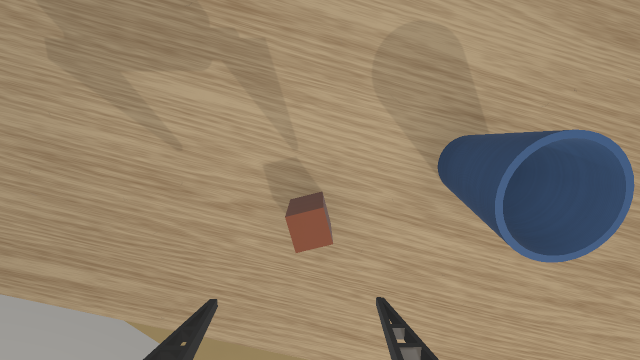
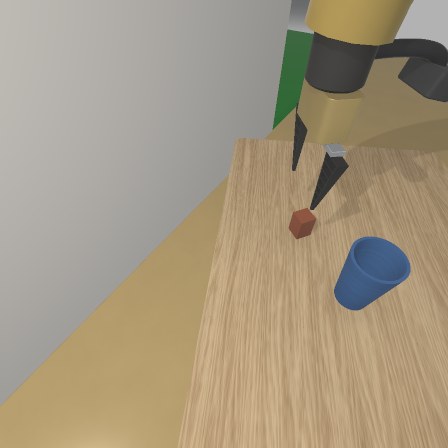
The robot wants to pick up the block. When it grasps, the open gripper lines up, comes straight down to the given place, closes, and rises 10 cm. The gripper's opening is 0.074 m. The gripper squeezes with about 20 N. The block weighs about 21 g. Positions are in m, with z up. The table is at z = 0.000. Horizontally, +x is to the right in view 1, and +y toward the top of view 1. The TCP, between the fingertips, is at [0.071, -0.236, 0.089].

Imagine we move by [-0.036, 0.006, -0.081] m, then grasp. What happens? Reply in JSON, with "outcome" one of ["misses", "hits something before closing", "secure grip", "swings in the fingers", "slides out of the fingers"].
{"outcome": "hits something before closing"}
